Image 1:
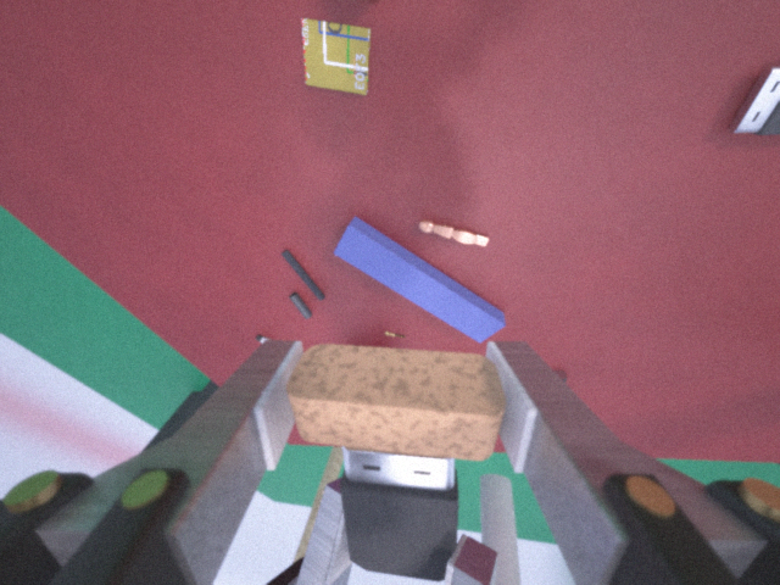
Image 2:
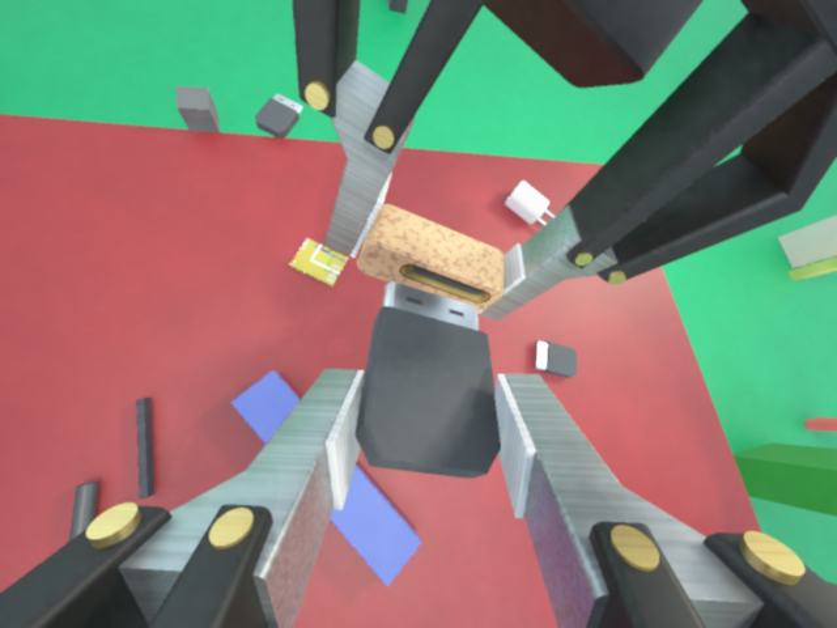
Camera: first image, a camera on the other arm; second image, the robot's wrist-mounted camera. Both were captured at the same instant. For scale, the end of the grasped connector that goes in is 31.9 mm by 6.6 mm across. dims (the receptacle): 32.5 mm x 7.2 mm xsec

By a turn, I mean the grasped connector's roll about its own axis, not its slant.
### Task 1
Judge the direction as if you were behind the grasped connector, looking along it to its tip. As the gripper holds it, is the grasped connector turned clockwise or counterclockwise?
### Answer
clockwise
